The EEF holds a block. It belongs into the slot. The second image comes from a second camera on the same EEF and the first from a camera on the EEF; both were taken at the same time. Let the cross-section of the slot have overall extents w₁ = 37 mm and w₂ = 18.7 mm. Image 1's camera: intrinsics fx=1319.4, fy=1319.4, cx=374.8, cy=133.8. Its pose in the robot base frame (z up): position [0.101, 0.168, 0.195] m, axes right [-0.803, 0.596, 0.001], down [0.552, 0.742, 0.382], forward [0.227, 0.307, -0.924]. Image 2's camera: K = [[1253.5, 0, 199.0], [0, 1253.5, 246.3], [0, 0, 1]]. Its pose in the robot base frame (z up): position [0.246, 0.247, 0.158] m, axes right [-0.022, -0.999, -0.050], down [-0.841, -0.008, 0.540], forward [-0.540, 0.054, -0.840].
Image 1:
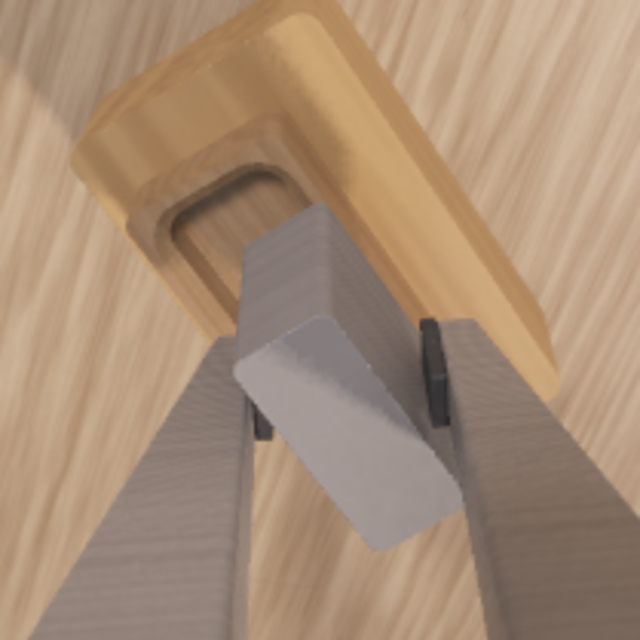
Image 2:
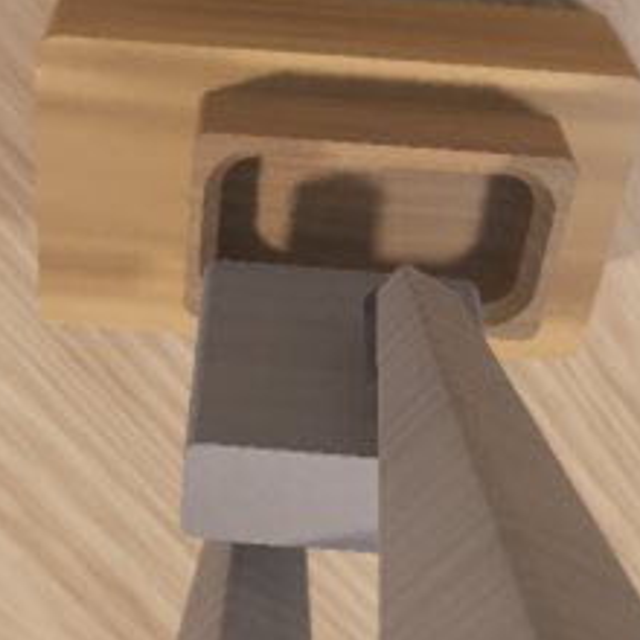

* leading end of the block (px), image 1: [345, 311]
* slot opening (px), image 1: [286, 298]
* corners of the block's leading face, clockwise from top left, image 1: [238, 249], [323, 198], [447, 370], [365, 416]
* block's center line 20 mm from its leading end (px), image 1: [350, 390]
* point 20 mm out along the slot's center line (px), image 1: [276, 376]
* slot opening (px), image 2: [372, 241]
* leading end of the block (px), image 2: [334, 315]
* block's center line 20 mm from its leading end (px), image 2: [339, 433]
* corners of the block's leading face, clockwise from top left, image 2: [204, 258], [479, 280], [459, 369], [198, 347]
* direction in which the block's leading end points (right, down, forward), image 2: [0.07, -0.58, 0.81]
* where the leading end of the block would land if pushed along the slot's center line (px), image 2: [333, 291]
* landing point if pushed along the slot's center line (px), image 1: [345, 293]

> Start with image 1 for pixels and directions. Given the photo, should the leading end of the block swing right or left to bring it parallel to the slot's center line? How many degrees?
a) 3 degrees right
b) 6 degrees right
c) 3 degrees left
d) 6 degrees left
a

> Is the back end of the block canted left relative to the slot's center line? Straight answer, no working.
no

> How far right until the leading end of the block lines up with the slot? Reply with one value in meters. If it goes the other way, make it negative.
-0.0084

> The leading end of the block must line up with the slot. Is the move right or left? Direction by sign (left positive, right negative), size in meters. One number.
0.0084

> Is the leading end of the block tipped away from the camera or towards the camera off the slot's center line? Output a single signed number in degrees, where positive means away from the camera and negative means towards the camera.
1

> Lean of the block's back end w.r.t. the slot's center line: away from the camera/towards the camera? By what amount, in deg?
1 degree towards

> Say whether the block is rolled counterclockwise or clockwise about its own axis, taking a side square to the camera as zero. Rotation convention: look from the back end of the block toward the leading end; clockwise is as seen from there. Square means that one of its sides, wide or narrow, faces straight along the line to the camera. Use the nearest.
counterclockwise

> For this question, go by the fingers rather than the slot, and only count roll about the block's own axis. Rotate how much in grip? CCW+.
-29°

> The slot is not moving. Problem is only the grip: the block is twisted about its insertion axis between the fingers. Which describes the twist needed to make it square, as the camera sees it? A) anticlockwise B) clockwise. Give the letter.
B

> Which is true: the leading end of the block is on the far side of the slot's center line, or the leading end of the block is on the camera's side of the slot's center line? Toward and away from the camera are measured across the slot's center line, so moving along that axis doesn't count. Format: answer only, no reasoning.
camera's side

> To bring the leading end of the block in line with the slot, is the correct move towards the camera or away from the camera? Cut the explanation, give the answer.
away

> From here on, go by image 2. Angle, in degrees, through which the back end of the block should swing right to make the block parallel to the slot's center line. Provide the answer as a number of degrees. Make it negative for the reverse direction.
1

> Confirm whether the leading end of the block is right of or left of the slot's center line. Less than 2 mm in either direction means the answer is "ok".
left

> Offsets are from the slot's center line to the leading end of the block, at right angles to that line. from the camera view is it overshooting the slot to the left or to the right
to the left
